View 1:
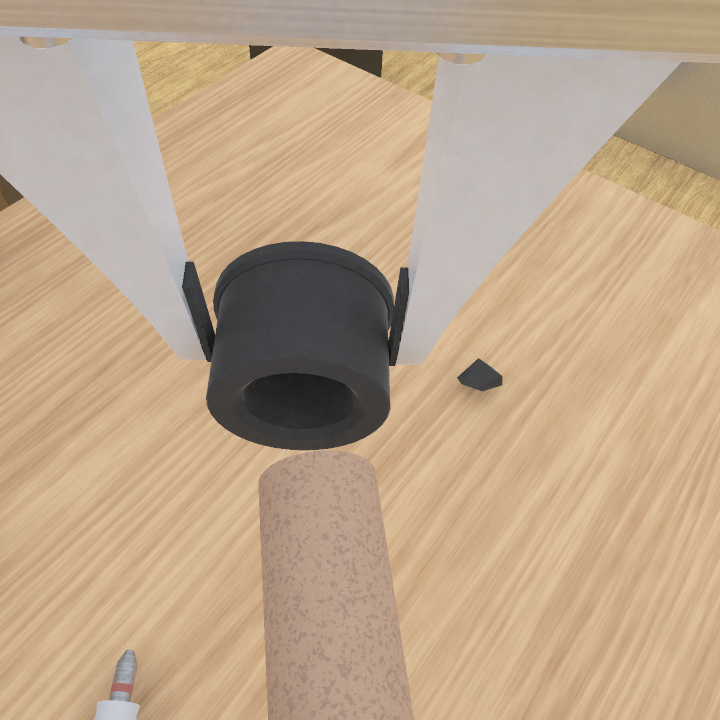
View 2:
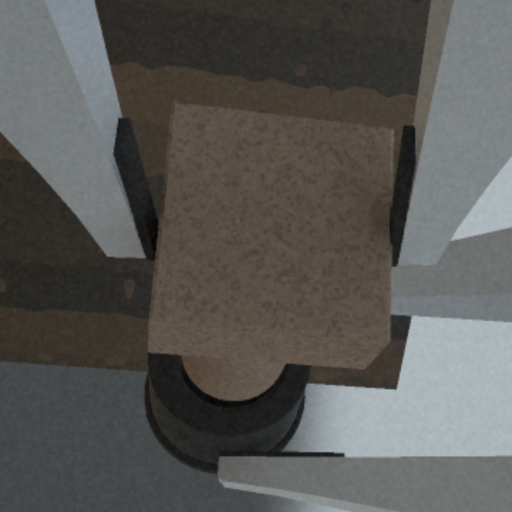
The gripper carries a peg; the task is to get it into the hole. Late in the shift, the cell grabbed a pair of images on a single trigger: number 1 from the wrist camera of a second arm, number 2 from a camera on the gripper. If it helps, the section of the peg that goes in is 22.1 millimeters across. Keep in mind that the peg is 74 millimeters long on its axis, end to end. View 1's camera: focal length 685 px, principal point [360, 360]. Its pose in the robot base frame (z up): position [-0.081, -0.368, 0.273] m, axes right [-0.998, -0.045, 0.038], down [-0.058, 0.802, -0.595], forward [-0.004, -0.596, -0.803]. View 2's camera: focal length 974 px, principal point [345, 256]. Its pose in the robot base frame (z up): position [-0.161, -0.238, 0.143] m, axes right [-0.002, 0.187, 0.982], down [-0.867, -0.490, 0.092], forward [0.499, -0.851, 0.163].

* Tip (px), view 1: [317, 479]
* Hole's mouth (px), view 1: [298, 409]
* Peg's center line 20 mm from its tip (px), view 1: [327, 585]
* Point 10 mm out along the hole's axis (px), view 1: [296, 454]
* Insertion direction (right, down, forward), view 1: [0.00, -0.82, 0.57]
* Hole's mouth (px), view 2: [230, 356]
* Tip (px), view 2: [234, 348]
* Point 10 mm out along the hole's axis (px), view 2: [232, 339]
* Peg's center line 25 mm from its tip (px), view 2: [245, 315]
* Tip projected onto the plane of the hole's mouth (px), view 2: [230, 374]
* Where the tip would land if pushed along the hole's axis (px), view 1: [320, 409]

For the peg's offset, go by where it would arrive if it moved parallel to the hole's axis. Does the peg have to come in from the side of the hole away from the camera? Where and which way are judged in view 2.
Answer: No

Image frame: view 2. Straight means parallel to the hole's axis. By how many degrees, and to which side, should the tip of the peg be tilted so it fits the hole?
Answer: 3° to the right

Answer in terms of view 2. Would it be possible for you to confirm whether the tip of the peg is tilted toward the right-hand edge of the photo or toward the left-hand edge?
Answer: It is tilted toward the left-hand edge.

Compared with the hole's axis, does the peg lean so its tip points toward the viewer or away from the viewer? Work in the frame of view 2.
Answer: Away
